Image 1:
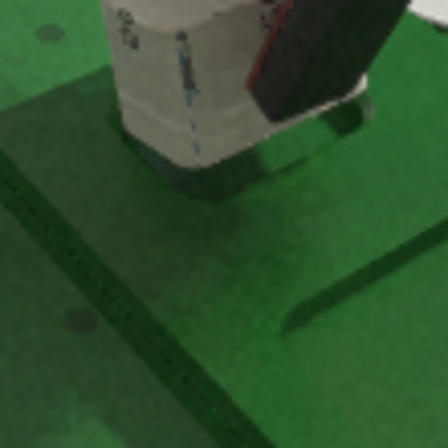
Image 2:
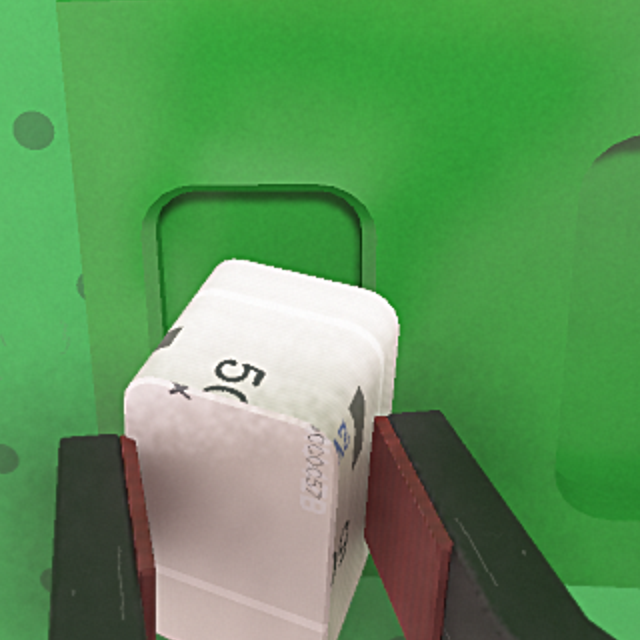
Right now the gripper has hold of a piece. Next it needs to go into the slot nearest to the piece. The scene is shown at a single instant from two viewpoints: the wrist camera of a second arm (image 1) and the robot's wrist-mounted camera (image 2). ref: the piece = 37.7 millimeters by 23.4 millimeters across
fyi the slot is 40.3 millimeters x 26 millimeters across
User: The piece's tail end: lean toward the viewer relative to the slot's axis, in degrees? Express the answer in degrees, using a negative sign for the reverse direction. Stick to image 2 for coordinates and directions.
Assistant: -3
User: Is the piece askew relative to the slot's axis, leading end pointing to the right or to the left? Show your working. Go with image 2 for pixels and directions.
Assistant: Leading end at [297, 399]
20 mm back along its center line: [239, 511]
If it were straight, that would be at [297, 514]
The difference has a component of 58.3 px to the left
At about 9.25 px/mm, that's 58.3 / 9.25 = 6.3 mm
Its tail end leans asin(6.3 / 20) = 18° that way, so its leading end points to the right
Final answer: Right
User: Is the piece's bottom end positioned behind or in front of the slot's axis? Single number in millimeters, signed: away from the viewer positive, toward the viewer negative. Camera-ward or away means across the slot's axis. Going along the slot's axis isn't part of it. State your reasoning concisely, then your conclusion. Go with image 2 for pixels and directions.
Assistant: Image 2: leading end at [297, 399], slot at [260, 335]
Image 1: leading end at [246, 105], slot at [243, 112]
Let g be the gap along the axis, d the offset away from image 2's camera, and s the offset to the right in image 2
s ≈ 5.0 mm
In image 2 it looks 7.4 mm out along the axis: 0.56 g + 0.83 d - 0.03 s = 7.4
In image 1 it looks 1.2 mm out along the axis: 0.74 g - 0.45 d - 0.5 s = 1.2
Solving: g = 7.5 mm, d = 4.1 mm
Final answer: 4.1
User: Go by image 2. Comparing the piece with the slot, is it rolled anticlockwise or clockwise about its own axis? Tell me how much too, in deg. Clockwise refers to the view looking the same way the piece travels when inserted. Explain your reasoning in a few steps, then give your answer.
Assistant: Across its leading end, its midline runs from [214, 375] to [387, 424]
Matched to the slot, that would run from [214, 379] to [387, 420]
So it's rolled about 4° clockwise
Final answer: Clockwise, 4 deg
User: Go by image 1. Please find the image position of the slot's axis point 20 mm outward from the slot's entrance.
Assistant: [256, 22]
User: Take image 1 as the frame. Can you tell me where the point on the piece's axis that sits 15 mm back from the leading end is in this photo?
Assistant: [234, 24]
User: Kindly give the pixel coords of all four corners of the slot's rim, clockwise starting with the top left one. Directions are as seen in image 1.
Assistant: [104, 111], [283, 31], [378, 112], [197, 203]
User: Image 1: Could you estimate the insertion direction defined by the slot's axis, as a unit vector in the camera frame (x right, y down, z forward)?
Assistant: [-0.05, 0.73, 0.68]
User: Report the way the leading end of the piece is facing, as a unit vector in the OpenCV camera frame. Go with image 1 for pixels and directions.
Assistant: [0.17, 0.86, 0.48]
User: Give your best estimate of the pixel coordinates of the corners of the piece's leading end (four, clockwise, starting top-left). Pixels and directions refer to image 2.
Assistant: [215, 254], [398, 298], [376, 537], [213, 484]
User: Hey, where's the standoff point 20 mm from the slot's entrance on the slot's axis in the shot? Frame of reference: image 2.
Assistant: [254, 436]
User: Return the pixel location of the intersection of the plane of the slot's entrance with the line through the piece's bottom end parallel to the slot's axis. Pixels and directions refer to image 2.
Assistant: [298, 364]
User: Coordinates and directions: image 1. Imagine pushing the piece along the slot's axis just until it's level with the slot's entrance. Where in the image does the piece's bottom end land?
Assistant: [241, 137]
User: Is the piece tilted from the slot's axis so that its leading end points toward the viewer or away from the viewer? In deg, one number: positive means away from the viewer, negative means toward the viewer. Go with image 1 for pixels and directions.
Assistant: -12
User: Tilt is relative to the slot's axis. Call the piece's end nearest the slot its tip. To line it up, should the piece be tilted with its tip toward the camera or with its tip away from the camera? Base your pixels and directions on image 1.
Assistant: Tilt it 12° with its tip away from the camera.
